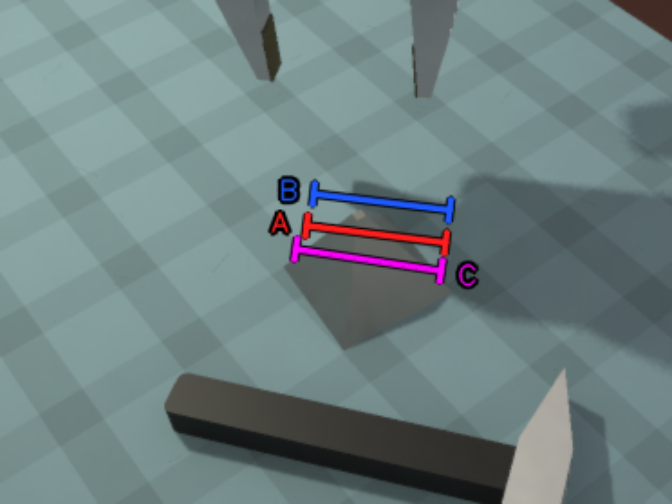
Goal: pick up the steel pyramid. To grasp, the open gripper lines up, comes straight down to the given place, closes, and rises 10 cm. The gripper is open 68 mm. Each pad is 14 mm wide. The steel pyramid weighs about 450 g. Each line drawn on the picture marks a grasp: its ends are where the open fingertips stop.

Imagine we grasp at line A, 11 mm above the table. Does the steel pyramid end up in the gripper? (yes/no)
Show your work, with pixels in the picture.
Open fingertips: (306, 225) and (445, 242)
Way in: clear.
The fingers overlap it by 24 mm from their tips.
They meet a corner or a slope.
That's too steep for friction to hold.
Answer: no
